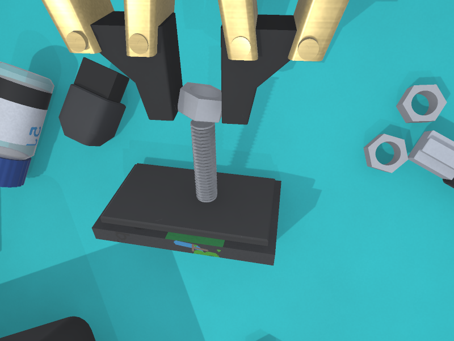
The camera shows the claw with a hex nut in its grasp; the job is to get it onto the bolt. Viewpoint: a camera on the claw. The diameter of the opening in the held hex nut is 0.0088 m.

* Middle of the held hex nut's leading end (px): [200, 112]
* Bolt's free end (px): [202, 122]
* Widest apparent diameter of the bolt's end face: 24 px
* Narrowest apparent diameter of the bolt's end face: 12 px
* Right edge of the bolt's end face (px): [214, 121]
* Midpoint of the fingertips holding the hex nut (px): [201, 110]
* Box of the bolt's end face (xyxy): [190, 116, 214, 128]
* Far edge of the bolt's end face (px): [202, 116]
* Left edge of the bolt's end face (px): [190, 122]
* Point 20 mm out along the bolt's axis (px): [198, 57]
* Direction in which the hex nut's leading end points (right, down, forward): [-0.23, 0.82, 0.52]
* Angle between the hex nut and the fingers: 15 degrees
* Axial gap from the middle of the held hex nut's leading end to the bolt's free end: 3.6 mm
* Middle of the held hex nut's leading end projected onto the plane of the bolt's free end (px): [201, 123]
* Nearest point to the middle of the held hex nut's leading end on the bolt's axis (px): [201, 111]
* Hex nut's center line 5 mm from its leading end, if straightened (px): [199, 97]
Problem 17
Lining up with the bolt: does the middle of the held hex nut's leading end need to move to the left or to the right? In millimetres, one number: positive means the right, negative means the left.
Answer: 0.4
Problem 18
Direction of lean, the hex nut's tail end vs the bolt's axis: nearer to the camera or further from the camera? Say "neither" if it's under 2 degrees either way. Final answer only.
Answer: Further
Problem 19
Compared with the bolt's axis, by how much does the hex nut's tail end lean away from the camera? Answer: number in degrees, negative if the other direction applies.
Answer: 5
